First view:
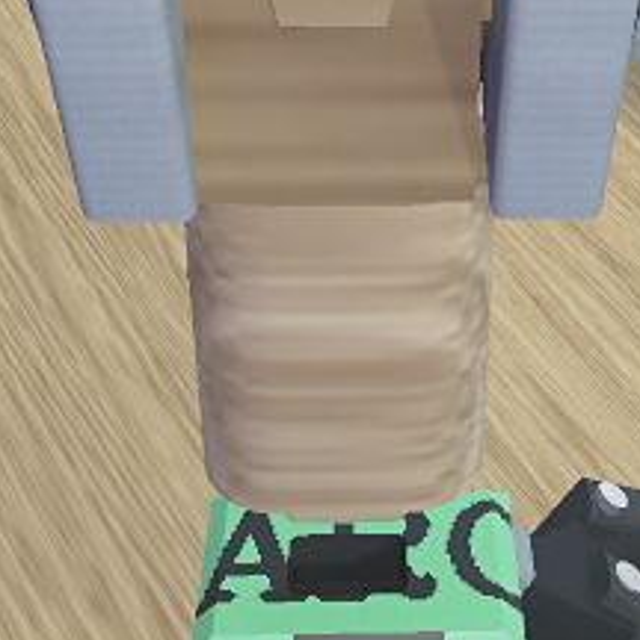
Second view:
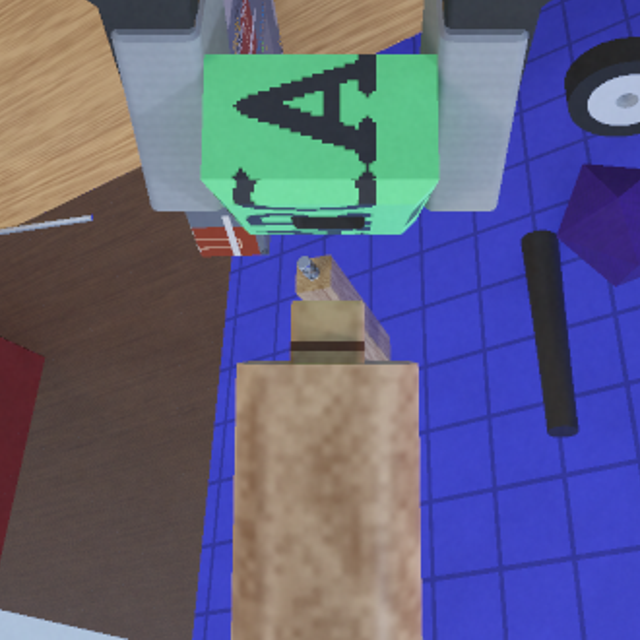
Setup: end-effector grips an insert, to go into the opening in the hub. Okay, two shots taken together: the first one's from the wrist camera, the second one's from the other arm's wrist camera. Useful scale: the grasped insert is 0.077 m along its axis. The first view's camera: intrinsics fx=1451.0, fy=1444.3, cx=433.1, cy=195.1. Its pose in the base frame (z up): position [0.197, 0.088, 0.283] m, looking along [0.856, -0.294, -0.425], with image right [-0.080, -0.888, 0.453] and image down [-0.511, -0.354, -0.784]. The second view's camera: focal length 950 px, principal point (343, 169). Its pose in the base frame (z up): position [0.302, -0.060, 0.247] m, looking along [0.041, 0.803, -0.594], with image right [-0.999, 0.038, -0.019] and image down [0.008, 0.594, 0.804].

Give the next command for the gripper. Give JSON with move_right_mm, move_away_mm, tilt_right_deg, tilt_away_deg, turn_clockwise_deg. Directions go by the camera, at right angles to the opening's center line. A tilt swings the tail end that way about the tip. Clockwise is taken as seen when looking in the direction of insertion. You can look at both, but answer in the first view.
{"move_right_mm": 0.0, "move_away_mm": 0.0, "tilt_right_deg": 0, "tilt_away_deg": 0, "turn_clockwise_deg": 0}

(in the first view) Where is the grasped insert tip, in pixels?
(346, 495)

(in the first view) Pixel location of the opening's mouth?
(347, 563)

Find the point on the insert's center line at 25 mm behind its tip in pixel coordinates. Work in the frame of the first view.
(341, 294)

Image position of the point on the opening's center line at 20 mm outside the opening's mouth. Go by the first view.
(344, 416)

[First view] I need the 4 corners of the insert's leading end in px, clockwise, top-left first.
(290, 469), (402, 467), (404, 521), (286, 523)

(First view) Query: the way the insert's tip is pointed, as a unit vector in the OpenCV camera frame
[-0.02, 0.86, 0.51]

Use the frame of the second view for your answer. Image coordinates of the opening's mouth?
(328, 222)

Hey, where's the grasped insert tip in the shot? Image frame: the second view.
(328, 302)

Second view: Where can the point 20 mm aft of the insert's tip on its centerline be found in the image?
(327, 473)

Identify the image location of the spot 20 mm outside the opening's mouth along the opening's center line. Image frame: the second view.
(328, 389)

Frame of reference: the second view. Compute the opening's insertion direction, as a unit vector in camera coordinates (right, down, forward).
[0.00, -0.98, 0.18]

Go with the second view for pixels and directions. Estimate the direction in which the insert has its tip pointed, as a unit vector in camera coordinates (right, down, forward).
[0.00, -0.98, 0.18]

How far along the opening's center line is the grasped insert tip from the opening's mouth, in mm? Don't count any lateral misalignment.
10 mm

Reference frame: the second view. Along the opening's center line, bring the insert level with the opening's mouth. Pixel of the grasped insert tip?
(328, 222)

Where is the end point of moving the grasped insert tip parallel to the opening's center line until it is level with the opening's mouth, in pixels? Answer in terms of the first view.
(347, 563)
